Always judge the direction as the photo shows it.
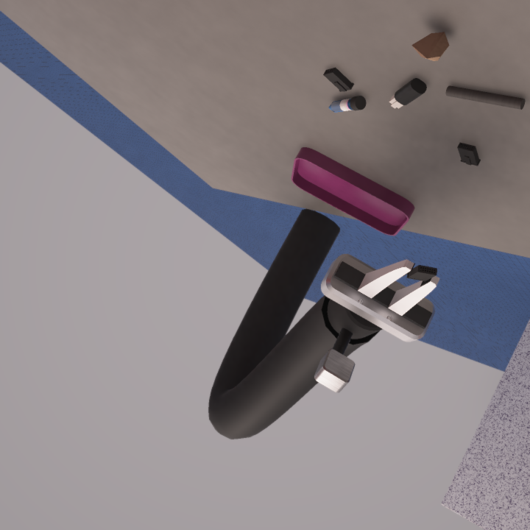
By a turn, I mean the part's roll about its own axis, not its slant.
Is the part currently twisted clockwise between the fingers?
no
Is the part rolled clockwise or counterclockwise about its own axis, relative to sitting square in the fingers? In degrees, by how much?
counterclockwise, 20 degrees
